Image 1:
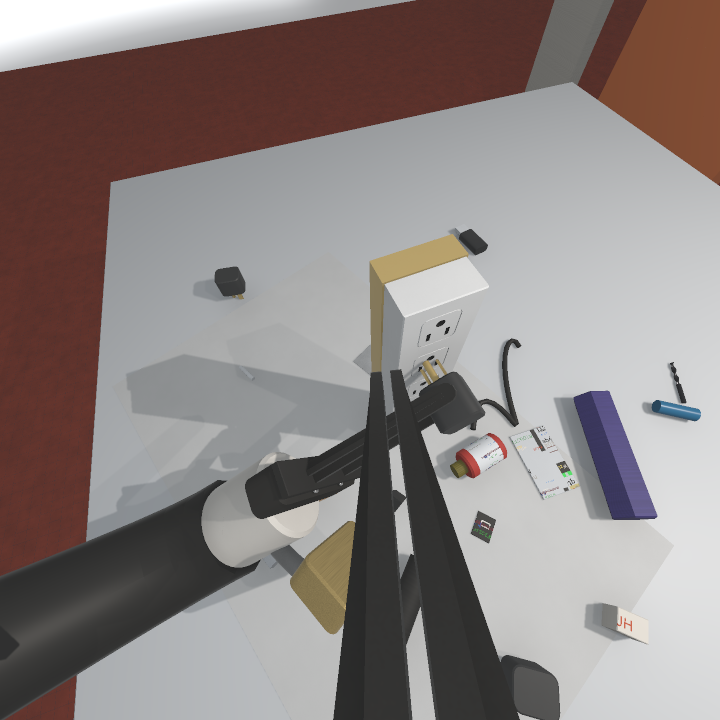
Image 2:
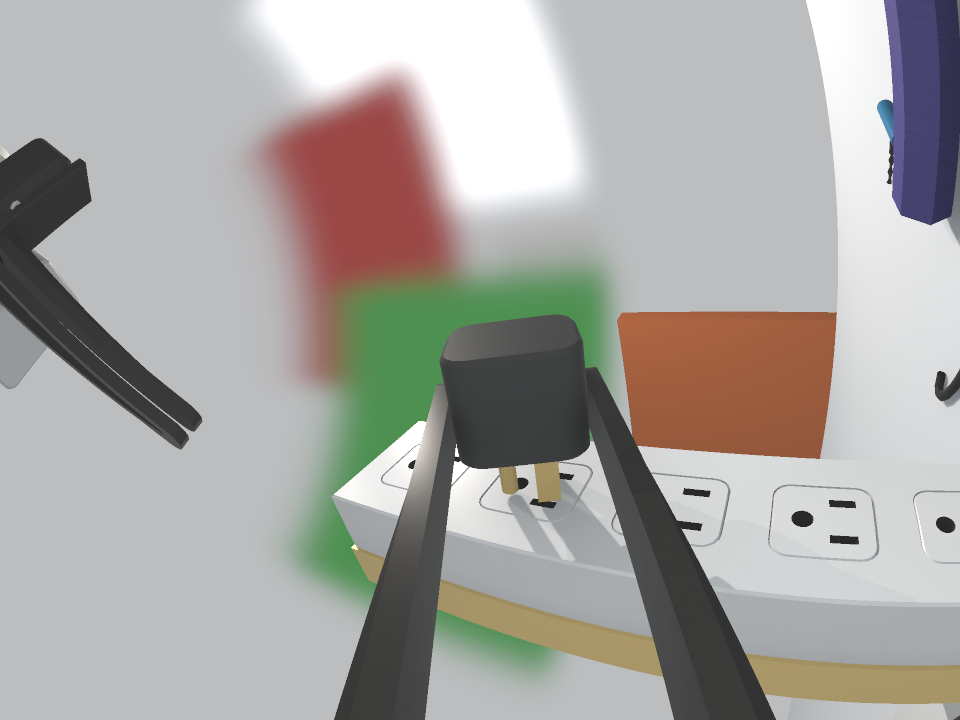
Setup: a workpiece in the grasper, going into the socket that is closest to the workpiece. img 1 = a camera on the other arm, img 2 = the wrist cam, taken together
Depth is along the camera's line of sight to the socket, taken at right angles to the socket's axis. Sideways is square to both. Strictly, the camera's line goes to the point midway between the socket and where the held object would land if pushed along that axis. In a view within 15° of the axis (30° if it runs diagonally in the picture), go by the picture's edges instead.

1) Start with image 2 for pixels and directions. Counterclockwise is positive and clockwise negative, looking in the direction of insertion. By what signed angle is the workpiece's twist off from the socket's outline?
+28°

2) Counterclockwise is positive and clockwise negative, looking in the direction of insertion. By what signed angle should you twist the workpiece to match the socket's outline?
-28°

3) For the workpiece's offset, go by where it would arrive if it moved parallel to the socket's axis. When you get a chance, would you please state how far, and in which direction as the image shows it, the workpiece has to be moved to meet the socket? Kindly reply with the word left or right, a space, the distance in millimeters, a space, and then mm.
right 1.7 mm

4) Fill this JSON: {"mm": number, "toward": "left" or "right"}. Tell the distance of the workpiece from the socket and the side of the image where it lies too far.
{"mm": 1.7, "toward": "left"}

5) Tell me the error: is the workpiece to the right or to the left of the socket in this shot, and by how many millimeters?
To the left, 1.7 millimeters

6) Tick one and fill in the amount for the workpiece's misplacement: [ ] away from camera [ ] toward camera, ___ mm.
Toward camera, 1.3 mm

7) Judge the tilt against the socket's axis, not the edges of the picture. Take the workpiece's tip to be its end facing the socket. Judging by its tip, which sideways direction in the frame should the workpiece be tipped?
Right

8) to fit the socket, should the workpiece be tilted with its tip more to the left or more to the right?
right
